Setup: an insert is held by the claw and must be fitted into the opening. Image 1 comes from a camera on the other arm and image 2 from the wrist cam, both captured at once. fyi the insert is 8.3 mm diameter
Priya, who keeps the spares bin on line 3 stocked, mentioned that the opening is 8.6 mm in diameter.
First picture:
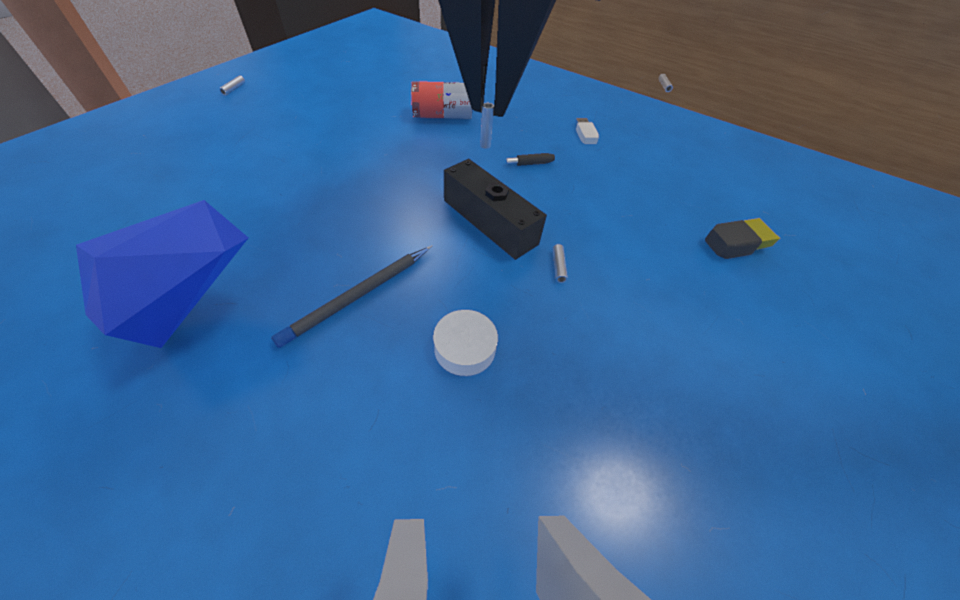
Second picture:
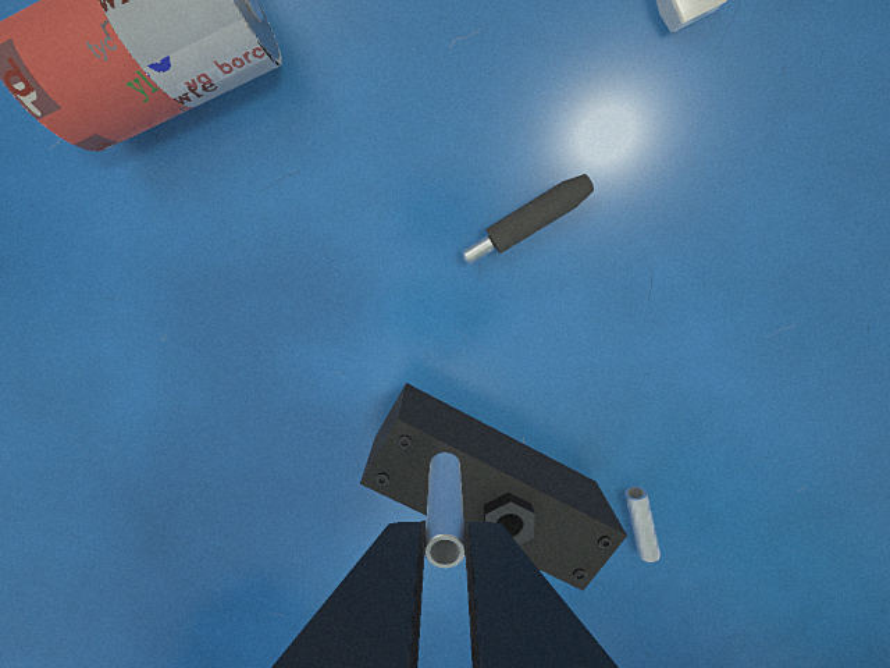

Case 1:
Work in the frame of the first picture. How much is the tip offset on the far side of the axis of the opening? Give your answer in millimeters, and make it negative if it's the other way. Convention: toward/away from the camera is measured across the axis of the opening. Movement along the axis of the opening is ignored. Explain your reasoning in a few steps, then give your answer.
The first picture: tip at [485, 145], opening at [497, 188]
The second picture: tip at [445, 466], opening at [509, 526]
Let g be the gap along the axis, d the offset away from the first picture's camera, and s the offset to the right in the first picture
s ≈ -12.3 mm
In the first picture it looks 30.5 mm out along the axis: 0.8 g + 0.6 d + 0.02 s = 30.5
In the second picture it looks -17.3 mm out along the axis: 0.65 g - 0.76 d - 0.03 s = -17.3
Solving: g = 12.8 mm, d = 34.2 mm
Answer: 34.2
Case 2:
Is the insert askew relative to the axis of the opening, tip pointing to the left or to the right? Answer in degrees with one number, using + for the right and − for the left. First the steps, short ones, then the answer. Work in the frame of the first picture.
Tip at [485, 145]
30 mm back along its center line: [488, 106]
If it were straight, that would be at [488, 106]
The difference has a component of 0.0 px to the right
At about 1.43 px/mm, that's 0.0 / 1.43 = 0.0 mm
Its tail end leans asin(0.0 / 30) = 0° that way
Answer: 0
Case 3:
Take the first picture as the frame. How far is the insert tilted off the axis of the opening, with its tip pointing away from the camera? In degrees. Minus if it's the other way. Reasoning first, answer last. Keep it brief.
If it were straight, the insert would be seen about 59° from end-on
It's seen about 59° from end-on
Its tail end leans 59 - 59 = 0°
Answer: 0
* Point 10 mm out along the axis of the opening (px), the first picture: [498, 177]
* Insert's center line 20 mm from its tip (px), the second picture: [445, 516]
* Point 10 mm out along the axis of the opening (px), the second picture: [514, 549]
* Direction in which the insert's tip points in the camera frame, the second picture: [0.00, -0.26, 0.97]
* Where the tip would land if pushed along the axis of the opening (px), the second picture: [445, 441]
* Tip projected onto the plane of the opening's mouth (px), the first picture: [484, 160]
